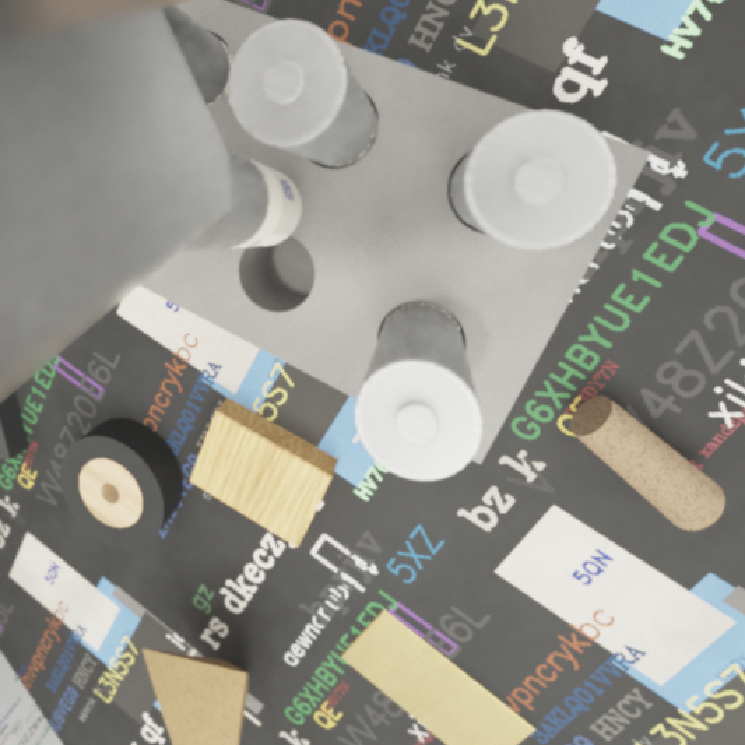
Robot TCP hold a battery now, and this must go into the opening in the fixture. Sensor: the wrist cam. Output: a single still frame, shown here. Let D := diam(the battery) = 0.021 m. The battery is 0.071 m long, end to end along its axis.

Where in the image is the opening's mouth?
[275, 272]
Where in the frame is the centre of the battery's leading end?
[264, 207]
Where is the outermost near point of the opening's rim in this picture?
[313, 264]
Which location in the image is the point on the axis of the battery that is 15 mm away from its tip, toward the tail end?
[243, 203]
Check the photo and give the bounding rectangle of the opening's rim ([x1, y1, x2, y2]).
[238, 232, 315, 312]
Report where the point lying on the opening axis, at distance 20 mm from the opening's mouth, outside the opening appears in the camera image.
[249, 285]
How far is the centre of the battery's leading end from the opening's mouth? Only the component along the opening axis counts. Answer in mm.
2.4 mm
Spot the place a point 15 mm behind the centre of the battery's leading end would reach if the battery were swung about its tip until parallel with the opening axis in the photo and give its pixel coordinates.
[243, 208]
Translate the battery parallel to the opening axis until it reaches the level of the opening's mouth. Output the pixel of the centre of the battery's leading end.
[267, 207]
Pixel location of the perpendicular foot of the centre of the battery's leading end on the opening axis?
[273, 274]
